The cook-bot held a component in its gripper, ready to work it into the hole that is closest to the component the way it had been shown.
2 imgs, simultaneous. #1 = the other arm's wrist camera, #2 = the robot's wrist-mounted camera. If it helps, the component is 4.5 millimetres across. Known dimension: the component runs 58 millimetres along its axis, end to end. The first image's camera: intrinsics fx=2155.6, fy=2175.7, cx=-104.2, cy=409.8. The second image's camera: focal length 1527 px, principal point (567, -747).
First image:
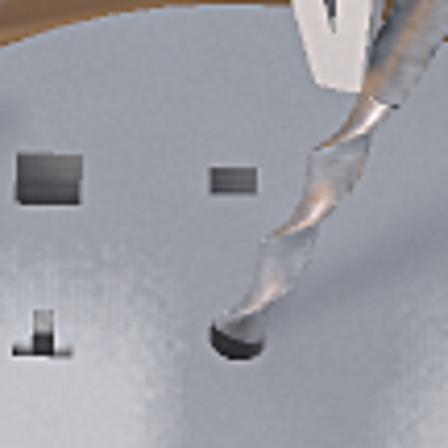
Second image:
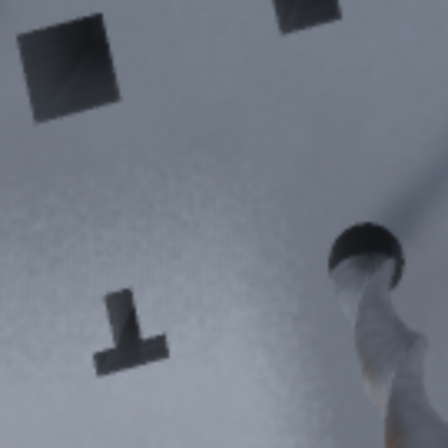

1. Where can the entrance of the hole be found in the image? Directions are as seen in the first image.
(238, 336)

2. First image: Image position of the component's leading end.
(237, 331)

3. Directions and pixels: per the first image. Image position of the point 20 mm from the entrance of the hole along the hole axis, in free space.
(254, 188)

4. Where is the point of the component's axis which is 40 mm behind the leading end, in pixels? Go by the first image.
(425, 10)

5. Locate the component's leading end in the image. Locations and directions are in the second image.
(363, 269)

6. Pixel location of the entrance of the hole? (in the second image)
(366, 262)

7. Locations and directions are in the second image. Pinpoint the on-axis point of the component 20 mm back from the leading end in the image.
(417, 420)

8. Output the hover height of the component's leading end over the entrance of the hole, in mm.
0.8 mm

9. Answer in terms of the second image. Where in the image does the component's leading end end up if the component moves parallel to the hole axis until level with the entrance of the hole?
(364, 263)

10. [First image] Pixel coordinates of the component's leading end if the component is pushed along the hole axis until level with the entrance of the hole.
(237, 336)

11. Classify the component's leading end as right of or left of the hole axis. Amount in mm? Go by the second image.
left, 0.1 mm

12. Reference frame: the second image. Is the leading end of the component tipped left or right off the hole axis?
left

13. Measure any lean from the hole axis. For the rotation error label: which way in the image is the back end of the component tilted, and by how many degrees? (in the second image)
Right, 14°

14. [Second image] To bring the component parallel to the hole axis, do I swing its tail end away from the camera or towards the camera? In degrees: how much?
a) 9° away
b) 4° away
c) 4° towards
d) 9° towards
a

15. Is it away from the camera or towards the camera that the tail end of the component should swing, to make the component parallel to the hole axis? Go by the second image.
away

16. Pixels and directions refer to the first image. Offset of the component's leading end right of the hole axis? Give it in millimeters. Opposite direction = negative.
-0.1
